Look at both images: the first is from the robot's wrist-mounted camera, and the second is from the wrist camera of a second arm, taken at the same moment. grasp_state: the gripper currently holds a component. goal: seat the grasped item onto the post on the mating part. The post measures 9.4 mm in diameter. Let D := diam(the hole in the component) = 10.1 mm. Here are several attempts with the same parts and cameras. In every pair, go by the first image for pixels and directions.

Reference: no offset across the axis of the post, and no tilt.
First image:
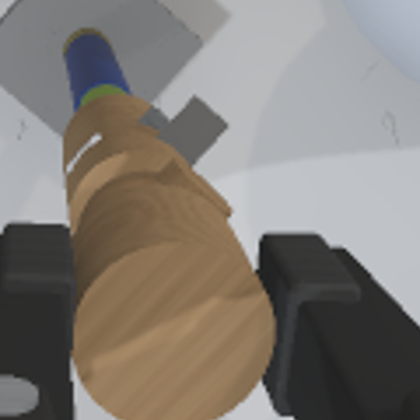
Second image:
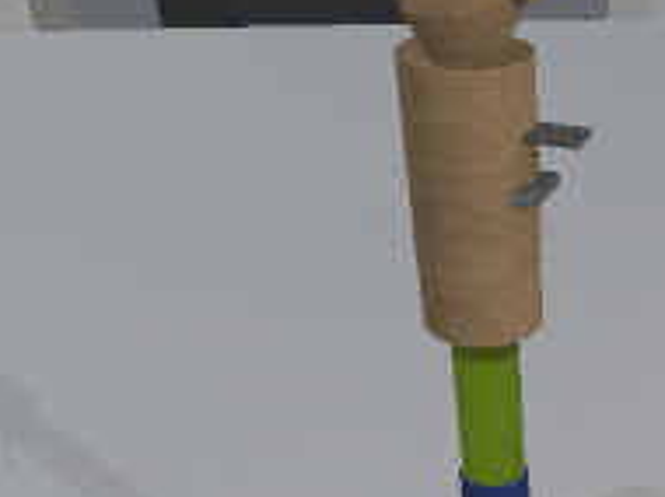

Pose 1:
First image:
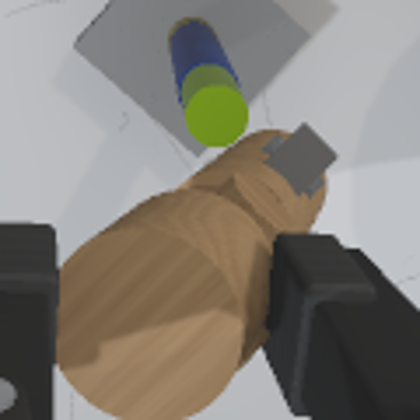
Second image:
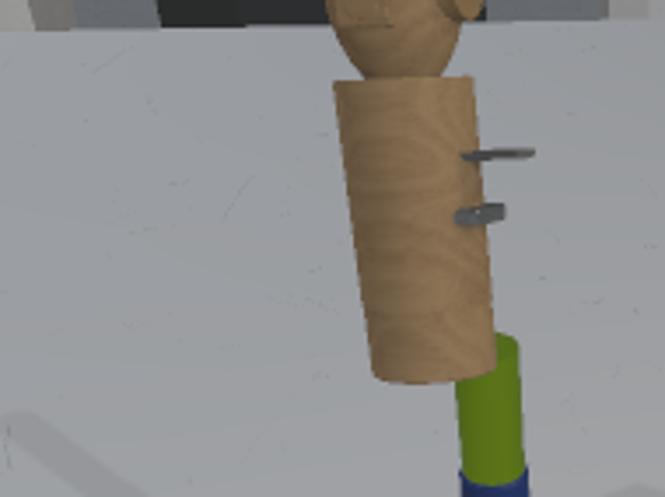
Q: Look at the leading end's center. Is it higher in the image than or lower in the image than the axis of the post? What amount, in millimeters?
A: 9.2 mm lower
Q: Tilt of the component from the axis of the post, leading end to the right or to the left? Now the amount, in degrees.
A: 16° right

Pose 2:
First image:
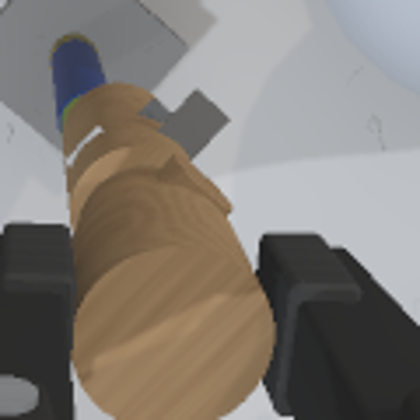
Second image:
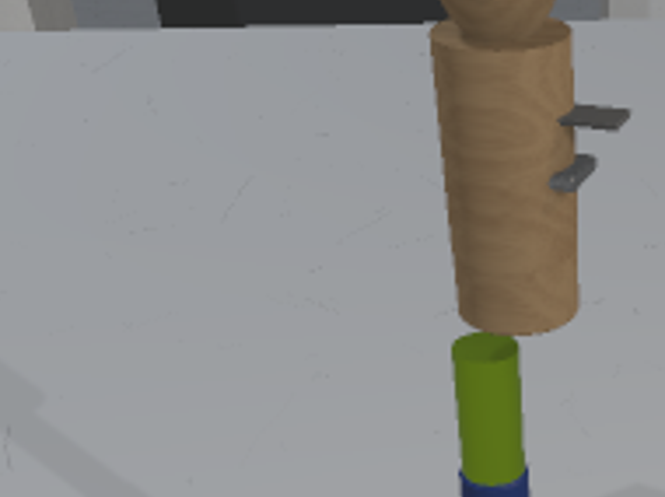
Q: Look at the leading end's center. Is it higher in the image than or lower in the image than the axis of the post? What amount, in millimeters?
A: 4.2 mm higher
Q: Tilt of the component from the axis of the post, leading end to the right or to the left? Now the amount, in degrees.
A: 0°

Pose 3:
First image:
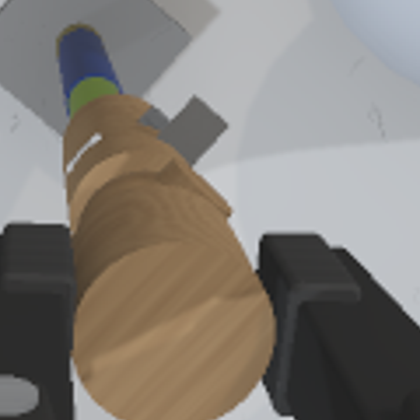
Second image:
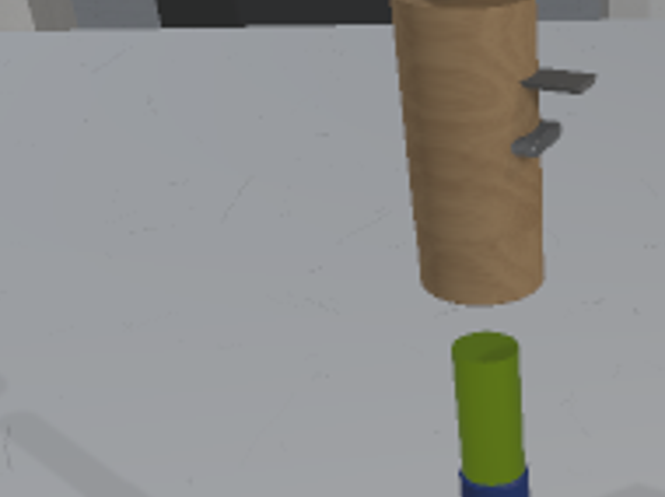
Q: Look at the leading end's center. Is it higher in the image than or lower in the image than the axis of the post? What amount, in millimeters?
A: 0.1 mm lower
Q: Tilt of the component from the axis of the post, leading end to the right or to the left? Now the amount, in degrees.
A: 0°

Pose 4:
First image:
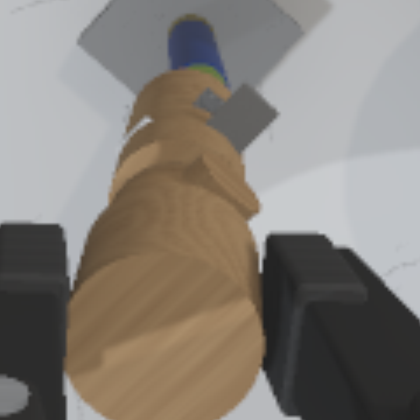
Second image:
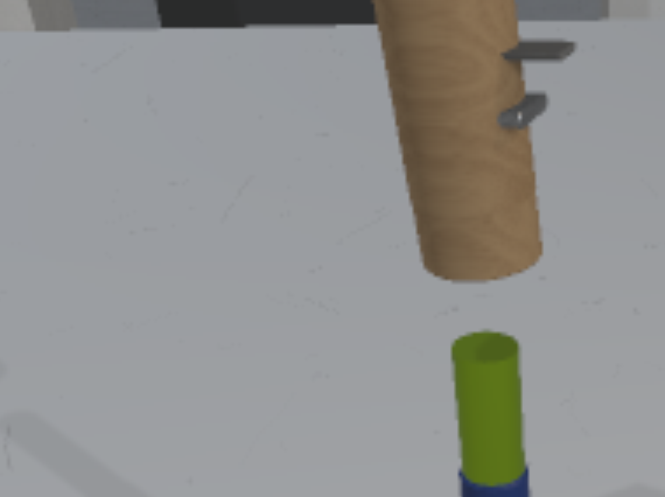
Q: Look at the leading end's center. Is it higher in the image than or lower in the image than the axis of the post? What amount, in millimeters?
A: 1.4 mm higher
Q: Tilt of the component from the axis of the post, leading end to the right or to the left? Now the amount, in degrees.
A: 3° right

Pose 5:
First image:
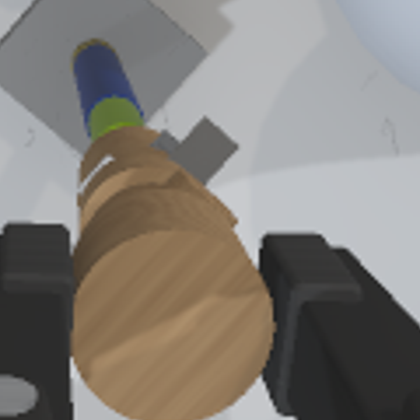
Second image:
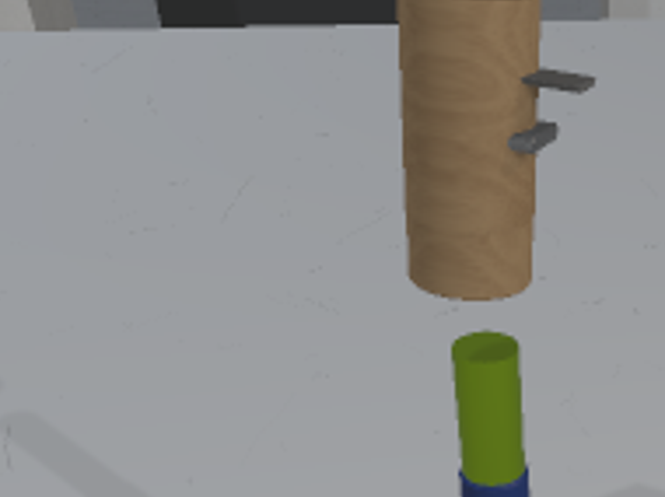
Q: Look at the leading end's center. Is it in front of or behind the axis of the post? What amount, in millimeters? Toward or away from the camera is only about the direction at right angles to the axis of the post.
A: 1.5 mm behind
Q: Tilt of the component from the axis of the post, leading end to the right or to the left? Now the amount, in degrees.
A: 1° right
